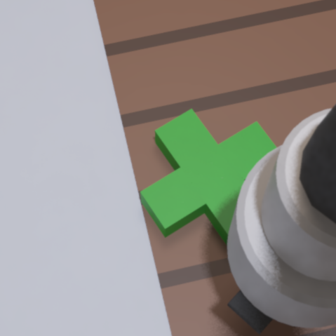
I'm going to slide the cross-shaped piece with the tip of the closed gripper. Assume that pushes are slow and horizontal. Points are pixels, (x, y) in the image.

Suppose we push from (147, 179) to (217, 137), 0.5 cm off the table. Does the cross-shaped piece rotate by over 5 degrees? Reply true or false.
true
